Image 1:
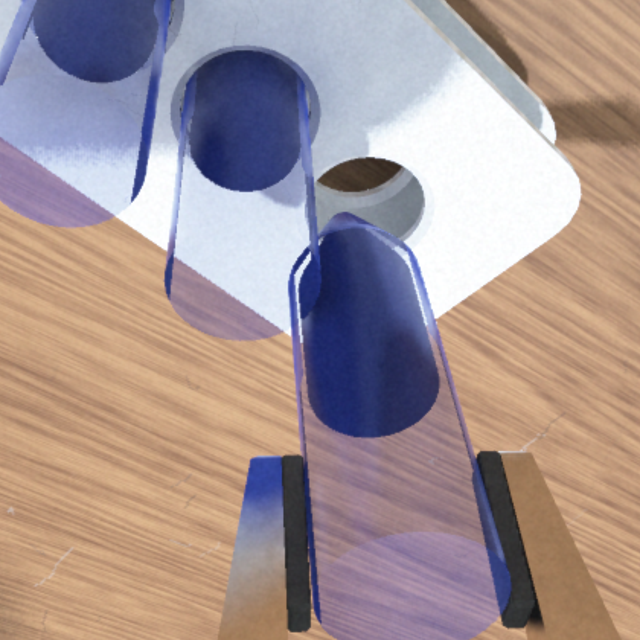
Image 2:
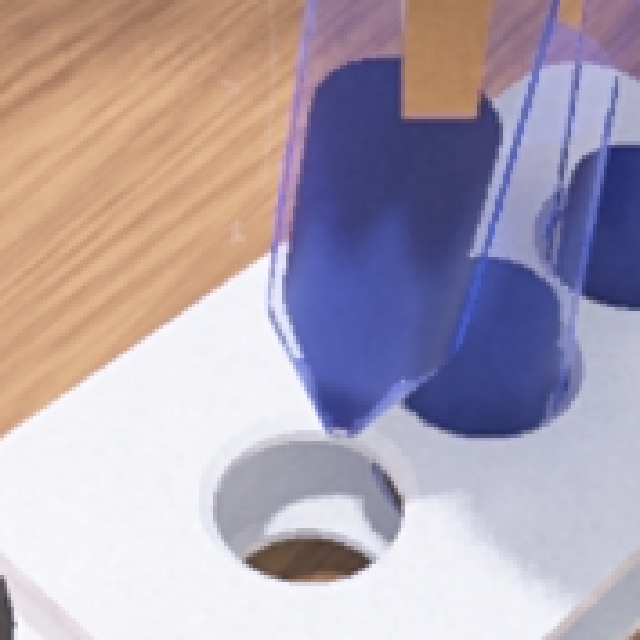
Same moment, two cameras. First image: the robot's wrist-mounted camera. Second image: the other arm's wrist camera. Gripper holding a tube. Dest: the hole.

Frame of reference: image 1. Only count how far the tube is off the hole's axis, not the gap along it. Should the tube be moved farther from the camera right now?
Yes
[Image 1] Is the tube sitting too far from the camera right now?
No
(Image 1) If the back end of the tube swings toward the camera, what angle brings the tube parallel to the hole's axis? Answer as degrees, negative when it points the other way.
-6
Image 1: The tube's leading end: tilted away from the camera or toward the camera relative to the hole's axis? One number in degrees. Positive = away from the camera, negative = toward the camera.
6
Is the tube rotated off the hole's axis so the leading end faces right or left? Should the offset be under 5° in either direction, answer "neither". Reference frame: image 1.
neither
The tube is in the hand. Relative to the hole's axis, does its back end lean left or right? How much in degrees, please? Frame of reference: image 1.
Right, 2°
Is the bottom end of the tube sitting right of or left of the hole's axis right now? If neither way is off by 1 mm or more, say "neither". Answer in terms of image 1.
Left
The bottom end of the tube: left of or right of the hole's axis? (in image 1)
Left
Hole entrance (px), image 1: x=365, y=214
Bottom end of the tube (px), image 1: x=343, y=225
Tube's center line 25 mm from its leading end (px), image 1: x=361, y=325
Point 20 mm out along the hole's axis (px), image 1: x=377, y=299
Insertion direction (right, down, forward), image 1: [0.01, -0.71, 0.71]
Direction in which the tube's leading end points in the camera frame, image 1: [-0.01, -0.62, 0.78]
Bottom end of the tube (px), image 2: x=342, y=419
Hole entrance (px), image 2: x=308, y=496
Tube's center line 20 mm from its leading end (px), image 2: x=373, y=274
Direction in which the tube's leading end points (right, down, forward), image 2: [-0.12, 0.63, 0.77]
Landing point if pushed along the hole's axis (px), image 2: x=340, y=464
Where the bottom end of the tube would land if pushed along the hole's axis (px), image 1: x=340, y=198
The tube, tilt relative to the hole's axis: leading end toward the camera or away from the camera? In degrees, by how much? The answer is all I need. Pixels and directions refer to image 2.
Away, 1°
